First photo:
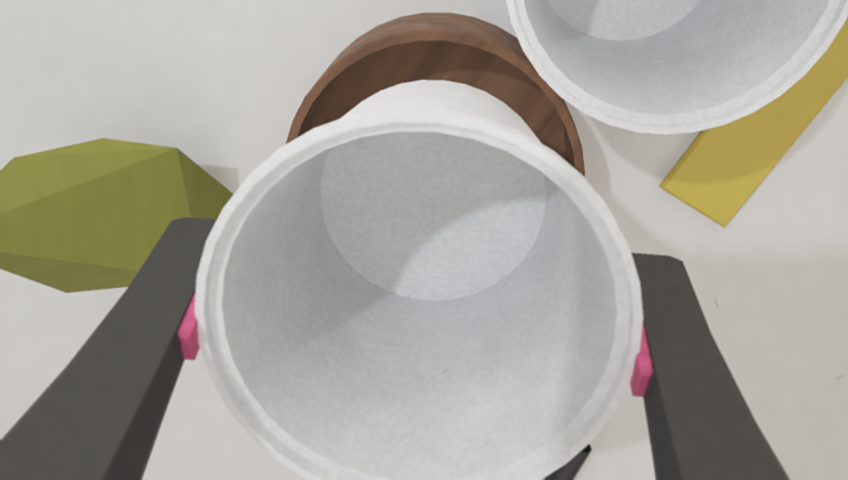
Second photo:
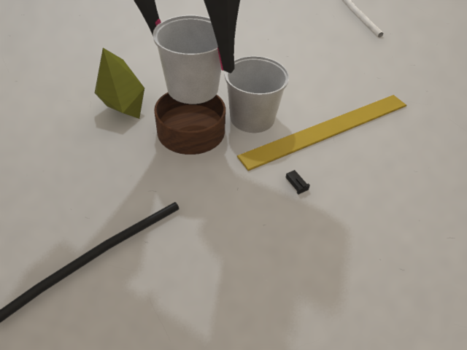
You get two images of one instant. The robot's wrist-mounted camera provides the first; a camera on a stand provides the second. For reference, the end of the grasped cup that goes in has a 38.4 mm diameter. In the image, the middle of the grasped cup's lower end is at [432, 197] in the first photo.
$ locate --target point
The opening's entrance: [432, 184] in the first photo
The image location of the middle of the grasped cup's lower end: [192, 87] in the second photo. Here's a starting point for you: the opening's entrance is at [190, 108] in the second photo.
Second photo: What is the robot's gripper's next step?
It's lined up and straight, so slide it straight in.
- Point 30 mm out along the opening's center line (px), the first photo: [424, 249]
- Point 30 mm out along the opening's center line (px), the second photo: [188, 76]
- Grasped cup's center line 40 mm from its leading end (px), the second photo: [191, 39]
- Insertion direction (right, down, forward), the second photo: [-0.05, 0.66, 0.75]
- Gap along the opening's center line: 1.77 cm
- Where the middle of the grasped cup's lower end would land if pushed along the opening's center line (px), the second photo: [193, 106]
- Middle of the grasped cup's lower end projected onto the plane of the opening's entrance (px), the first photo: [437, 164]
